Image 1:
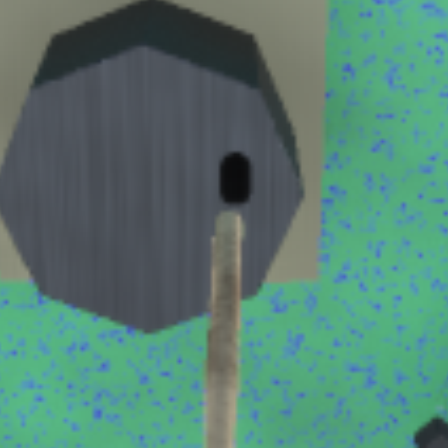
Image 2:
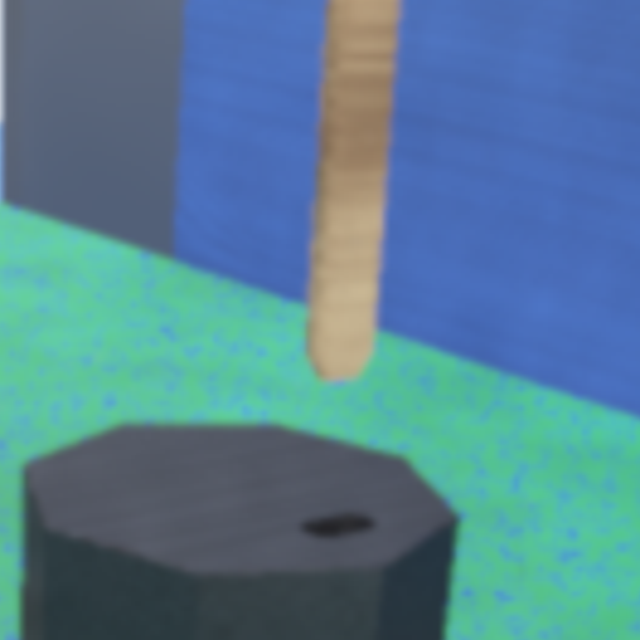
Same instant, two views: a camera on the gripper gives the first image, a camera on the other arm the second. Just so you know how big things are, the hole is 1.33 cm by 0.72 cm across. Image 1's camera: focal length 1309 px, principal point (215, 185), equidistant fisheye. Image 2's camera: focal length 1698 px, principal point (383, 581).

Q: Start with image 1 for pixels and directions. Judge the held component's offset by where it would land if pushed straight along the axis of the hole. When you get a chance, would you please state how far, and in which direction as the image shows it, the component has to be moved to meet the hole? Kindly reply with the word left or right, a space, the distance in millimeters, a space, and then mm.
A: right 1.8 mm
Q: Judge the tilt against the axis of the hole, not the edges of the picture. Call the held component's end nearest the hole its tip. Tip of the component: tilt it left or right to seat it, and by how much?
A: Left by 2°
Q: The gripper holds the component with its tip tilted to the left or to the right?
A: The tip is tilted to the right.
